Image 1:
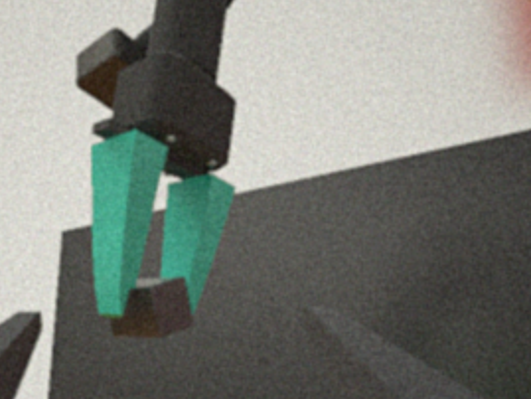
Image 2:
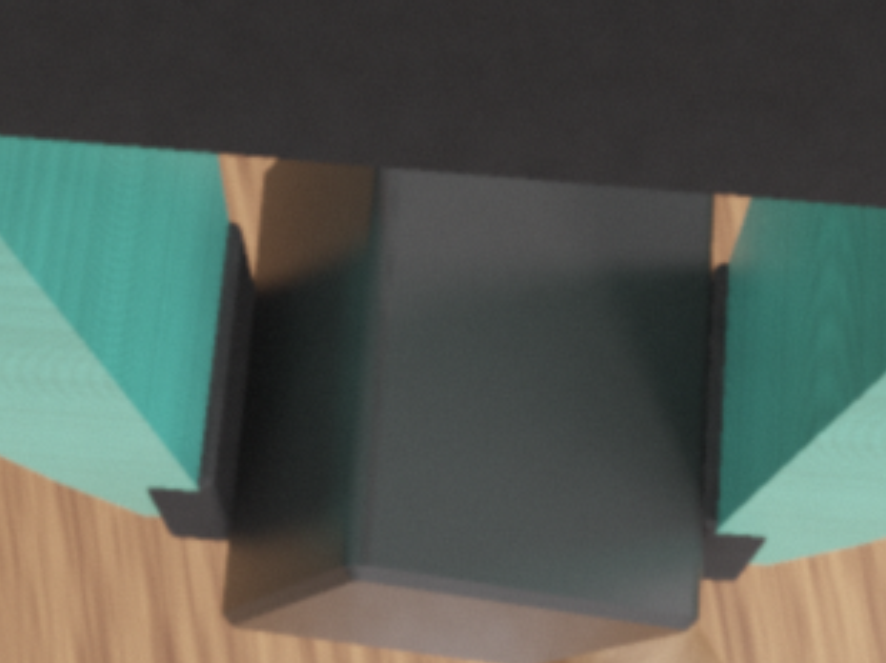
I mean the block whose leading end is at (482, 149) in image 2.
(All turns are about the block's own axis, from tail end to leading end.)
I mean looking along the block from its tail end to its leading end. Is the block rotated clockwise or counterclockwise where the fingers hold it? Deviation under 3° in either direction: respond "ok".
Clockwise
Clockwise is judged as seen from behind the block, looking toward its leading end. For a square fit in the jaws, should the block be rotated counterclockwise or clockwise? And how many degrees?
Counterclockwise, 25°
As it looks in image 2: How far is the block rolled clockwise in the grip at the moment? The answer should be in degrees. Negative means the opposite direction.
+25
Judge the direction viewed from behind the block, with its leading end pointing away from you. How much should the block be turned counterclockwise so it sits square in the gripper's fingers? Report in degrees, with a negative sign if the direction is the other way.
+25
